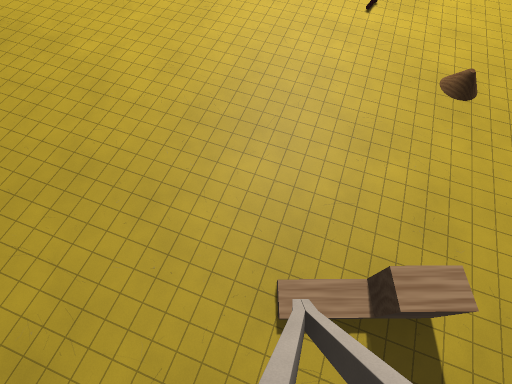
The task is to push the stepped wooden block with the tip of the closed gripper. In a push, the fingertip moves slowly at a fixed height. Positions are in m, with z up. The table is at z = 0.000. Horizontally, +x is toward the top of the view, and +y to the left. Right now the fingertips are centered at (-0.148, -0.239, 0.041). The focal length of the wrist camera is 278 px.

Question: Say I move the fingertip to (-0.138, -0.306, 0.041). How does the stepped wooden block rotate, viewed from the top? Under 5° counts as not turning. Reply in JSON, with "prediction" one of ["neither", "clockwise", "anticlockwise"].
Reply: {"prediction": "neither"}

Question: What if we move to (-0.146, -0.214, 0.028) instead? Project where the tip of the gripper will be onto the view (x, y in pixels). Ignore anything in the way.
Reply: (257, 306)

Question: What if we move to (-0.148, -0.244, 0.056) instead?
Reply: (314, 305)

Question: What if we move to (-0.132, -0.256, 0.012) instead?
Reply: (316, 288)

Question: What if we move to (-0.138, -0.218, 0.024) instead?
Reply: (264, 294)
